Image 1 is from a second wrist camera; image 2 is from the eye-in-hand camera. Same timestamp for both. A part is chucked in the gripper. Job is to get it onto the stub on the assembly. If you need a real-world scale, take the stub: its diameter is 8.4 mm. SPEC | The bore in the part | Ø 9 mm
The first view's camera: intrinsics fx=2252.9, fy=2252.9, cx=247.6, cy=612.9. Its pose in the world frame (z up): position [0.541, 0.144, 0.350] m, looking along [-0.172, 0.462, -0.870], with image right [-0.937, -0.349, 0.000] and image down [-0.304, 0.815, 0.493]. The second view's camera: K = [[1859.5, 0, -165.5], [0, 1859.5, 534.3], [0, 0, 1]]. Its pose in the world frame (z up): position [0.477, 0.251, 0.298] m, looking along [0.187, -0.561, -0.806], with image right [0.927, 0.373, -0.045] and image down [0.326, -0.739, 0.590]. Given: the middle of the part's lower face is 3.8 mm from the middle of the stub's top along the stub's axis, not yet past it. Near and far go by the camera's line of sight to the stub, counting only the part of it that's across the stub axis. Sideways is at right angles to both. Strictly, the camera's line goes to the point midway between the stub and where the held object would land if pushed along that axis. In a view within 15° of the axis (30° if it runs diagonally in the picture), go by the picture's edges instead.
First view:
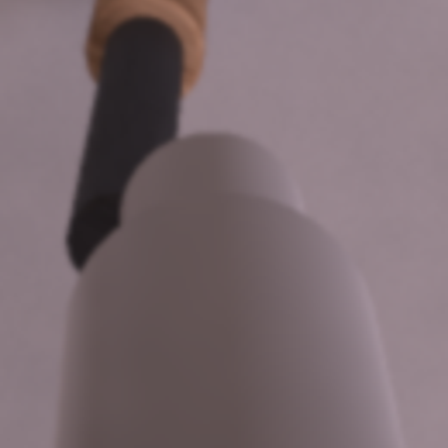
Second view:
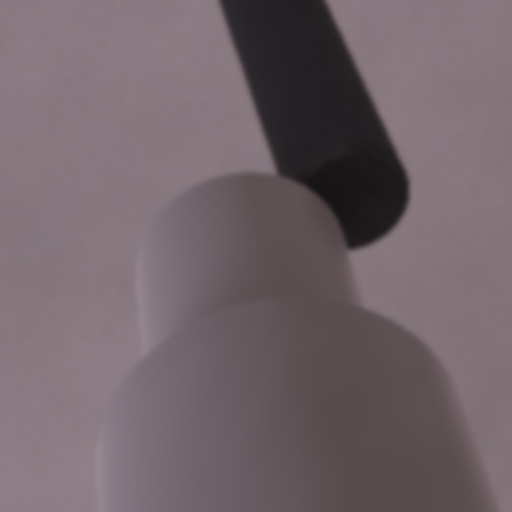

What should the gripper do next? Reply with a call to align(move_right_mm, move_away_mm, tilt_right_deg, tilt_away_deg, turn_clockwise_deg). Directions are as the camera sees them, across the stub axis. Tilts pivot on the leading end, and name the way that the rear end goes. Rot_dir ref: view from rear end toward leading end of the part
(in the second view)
align(8.6, 0.3, 2, 1, 0)

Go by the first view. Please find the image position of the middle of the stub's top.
(116, 245)

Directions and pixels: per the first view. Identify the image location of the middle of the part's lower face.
(212, 220)

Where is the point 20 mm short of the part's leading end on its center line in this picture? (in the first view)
(218, 316)

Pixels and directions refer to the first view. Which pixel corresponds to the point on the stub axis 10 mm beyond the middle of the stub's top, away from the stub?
(110, 290)

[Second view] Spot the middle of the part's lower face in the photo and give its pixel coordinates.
(239, 265)

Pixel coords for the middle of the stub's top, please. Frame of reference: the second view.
(351, 201)

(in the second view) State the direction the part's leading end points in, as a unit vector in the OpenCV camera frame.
[0.08, -0.58, 0.81]

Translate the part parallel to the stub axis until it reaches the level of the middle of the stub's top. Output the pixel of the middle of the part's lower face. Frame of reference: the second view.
(232, 240)

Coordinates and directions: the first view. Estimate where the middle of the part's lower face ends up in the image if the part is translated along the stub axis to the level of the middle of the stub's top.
(213, 204)

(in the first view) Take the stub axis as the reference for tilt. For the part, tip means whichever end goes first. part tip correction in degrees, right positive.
2.1
